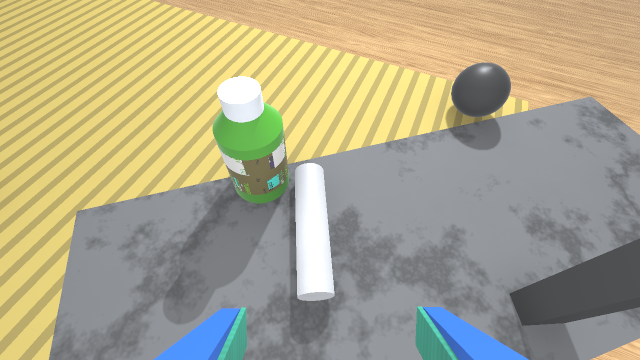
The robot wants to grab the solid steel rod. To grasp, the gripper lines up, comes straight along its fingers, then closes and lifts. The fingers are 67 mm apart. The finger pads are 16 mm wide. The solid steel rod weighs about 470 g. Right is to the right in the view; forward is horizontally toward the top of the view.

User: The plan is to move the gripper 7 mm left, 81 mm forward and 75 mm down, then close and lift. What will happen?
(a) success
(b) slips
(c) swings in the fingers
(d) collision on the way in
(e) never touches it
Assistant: b
